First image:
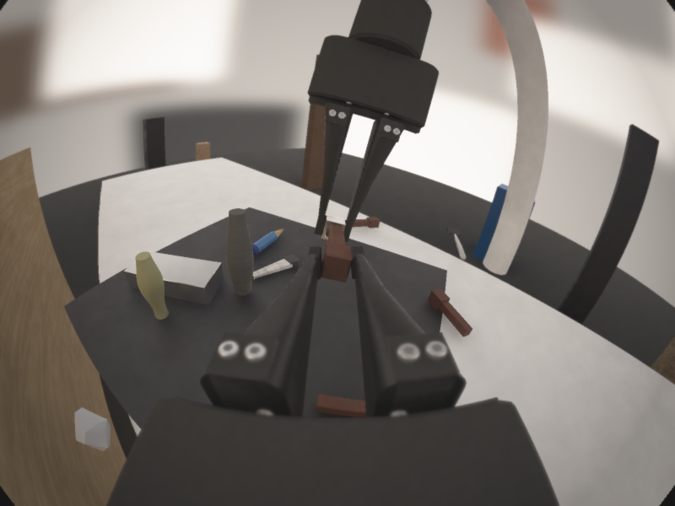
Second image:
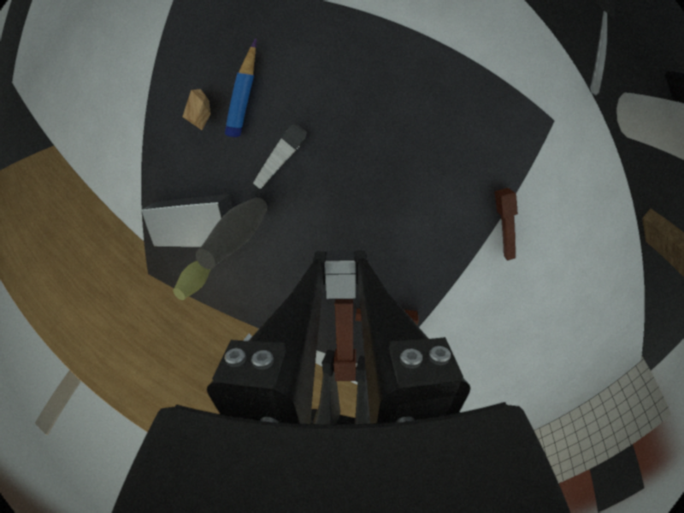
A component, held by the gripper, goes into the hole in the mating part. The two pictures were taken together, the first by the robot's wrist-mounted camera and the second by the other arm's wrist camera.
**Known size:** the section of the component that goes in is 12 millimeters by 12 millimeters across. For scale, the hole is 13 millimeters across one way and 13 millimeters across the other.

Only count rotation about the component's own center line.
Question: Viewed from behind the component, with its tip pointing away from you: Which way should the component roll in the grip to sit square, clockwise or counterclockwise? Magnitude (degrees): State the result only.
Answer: counterclockwise, 14 deg

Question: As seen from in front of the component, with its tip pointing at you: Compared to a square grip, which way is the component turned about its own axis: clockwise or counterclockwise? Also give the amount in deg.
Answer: counterclockwise, 14 deg
